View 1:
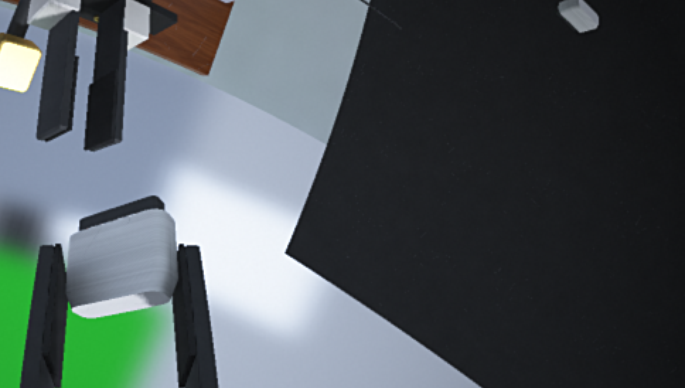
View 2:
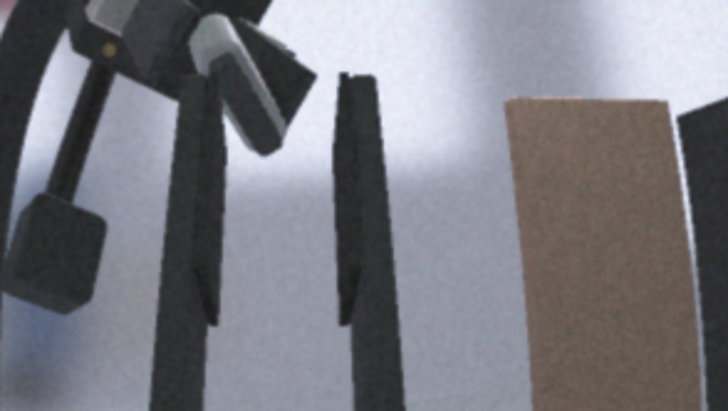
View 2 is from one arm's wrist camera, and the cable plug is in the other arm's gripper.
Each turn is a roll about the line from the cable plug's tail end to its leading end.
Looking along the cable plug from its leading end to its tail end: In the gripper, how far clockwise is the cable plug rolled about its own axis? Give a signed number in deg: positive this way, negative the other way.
30

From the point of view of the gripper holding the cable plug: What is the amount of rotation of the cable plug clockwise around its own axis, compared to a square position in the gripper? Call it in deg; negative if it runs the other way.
-30

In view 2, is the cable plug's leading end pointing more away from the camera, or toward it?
toward

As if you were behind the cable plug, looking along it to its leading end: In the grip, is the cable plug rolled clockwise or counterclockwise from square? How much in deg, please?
counterclockwise, 30°

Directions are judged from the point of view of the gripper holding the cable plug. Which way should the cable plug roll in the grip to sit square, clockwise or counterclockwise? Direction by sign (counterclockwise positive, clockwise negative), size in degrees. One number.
-30
